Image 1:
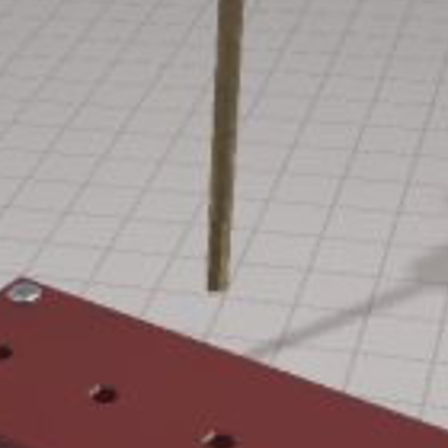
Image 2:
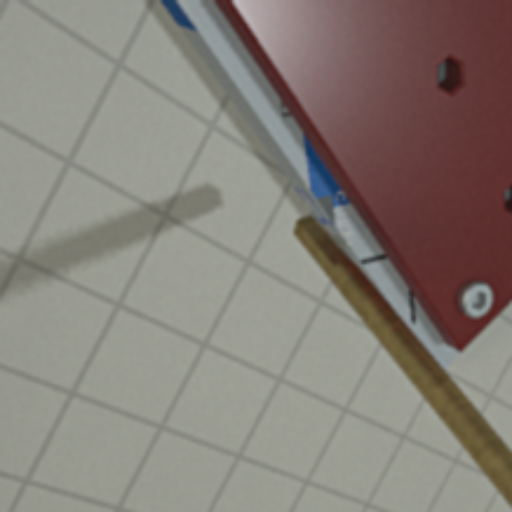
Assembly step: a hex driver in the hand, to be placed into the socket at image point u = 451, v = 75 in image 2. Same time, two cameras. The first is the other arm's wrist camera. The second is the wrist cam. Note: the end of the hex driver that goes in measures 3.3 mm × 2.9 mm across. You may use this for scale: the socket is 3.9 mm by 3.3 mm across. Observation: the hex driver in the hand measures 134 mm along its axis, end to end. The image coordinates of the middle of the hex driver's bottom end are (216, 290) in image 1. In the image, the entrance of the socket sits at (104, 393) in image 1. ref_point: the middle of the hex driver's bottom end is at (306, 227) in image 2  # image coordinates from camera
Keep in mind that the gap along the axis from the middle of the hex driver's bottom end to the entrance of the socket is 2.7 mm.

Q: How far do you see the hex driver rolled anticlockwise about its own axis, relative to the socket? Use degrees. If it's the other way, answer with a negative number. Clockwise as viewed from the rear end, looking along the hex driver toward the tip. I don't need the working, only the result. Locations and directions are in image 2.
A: -15
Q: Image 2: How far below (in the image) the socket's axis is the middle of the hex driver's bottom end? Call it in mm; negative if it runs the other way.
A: 21.6
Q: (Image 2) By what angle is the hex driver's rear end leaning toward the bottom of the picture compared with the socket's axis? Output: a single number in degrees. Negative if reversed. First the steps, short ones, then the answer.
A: Tip at (306, 227)
30 mm back along its center line: (431, 381)
If it were straight, that would be at (472, 306)
The difference has a component of 84.1 px toward the bottom of the picture
At about 10.19 px/mm, that's 84.1 / 10.19 = 8.3 mm
Its rear end leans asin(8.3 / 30) = 16° that way, so its tip points toward the top of the picture
=> 16
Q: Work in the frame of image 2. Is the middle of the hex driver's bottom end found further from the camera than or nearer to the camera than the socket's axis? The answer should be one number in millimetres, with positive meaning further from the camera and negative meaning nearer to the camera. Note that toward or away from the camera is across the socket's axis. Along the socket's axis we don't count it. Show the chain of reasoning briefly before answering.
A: Image 2: tip at (306, 227), socket at (451, 75)
Image 1: tip at (216, 290), socket at (104, 393)
Let g be the gap along the axis, d the offset away from image 2's camera, and s the offset downward in image 2
s ≈ 21.6 mm
In image 2 it looks -12.2 mm out along the axis: 0.61 g + 0.79 d - 0.1 s = -12.2
In image 1 it looks 13.6 mm out along the axis: 0.83 g + 0.04 d + 0.55 s = 13.6
Solving: g = 2.8 mm, d = -14.9 mm
=> -14.9
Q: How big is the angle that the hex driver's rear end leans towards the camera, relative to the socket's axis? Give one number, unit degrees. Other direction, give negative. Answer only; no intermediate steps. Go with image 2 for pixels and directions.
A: 2
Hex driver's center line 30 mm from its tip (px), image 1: (228, 61)
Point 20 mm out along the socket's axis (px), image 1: (98, 256)
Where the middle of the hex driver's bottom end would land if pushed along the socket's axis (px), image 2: (293, 220)
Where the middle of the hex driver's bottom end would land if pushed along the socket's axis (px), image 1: (216, 307)
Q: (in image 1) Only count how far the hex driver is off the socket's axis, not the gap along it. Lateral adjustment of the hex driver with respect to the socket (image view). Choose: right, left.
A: Left
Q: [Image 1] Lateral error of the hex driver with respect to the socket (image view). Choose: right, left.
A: Right
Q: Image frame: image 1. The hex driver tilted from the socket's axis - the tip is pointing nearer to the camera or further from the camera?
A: Nearer
